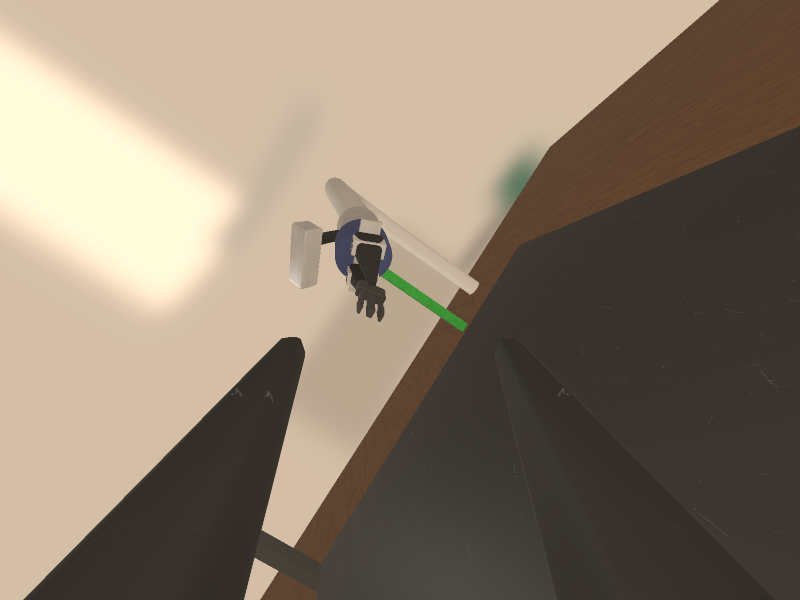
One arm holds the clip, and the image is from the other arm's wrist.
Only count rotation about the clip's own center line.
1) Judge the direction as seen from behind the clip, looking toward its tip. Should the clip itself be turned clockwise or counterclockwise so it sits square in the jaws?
clockwise
